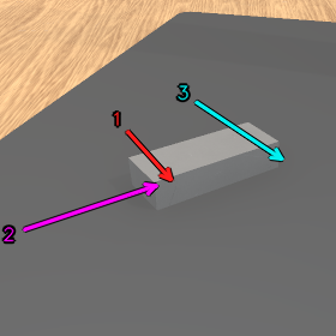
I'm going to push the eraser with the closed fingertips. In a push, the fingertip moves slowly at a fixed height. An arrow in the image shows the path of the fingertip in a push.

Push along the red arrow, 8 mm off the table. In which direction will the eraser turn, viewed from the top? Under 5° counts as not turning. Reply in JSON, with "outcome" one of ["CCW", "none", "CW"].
{"outcome": "CCW"}
